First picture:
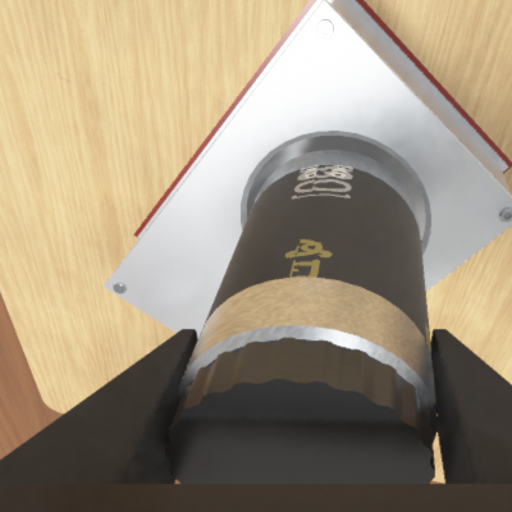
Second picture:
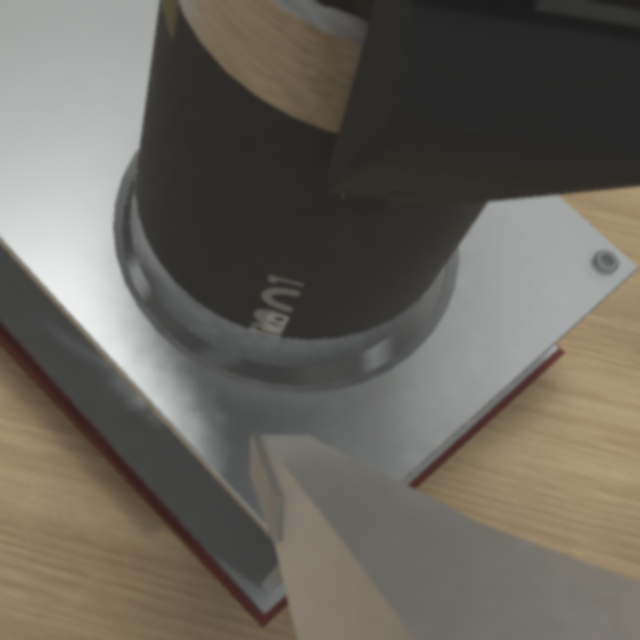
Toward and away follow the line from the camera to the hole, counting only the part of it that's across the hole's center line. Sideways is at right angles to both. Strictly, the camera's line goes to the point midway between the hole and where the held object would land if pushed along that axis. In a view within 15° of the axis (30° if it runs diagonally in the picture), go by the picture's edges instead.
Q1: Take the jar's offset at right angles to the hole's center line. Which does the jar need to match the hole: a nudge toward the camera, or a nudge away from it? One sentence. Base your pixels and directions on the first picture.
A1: It needs a nudge toward the camera.

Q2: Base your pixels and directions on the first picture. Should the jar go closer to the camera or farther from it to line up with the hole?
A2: Closer

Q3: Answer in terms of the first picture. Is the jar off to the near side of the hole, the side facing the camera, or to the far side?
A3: far
